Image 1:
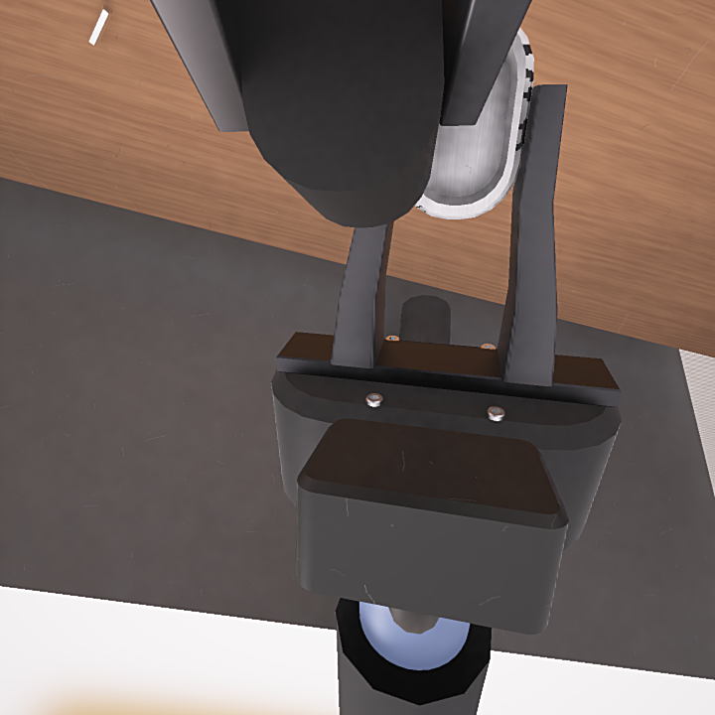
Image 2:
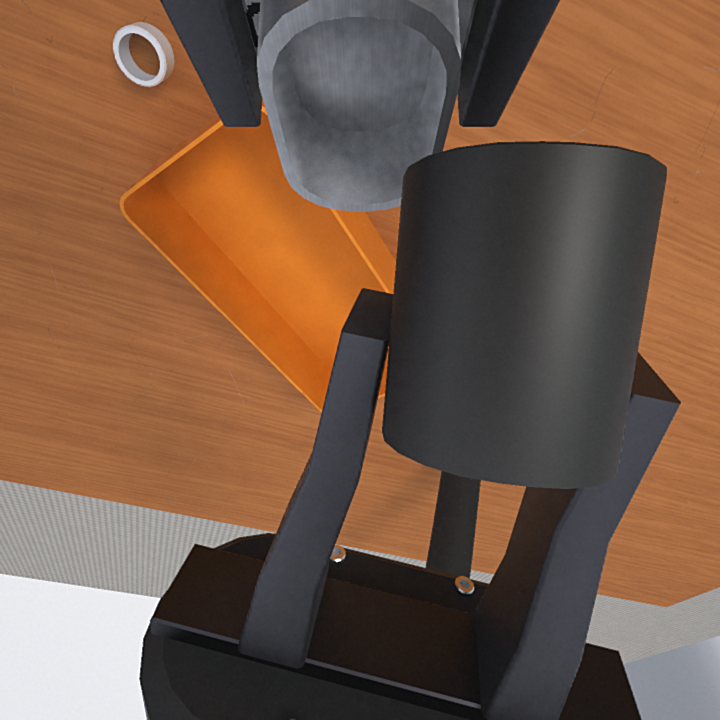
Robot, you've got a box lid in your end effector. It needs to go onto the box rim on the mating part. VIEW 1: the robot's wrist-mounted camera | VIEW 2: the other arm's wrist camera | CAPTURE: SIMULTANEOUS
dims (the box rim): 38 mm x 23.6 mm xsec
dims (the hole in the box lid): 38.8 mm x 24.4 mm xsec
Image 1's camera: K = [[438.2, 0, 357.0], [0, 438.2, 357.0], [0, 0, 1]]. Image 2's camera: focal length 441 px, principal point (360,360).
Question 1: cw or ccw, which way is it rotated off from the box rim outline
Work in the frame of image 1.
ccw
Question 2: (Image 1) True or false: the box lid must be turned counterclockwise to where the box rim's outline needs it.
False
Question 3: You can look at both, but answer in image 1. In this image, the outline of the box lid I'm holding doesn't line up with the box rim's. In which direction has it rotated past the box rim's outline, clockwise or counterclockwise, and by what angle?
Counterclockwise, 6°.
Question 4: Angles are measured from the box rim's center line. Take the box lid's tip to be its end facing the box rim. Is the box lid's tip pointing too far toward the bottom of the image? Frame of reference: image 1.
Yes
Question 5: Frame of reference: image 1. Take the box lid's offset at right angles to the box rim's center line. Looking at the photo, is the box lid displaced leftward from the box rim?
Yes
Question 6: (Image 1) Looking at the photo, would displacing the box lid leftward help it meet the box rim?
No
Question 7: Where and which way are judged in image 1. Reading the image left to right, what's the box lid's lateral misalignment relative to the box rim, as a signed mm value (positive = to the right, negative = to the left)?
-20 mm
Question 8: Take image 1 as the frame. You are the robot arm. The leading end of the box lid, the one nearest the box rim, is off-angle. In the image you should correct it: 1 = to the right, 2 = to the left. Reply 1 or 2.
1
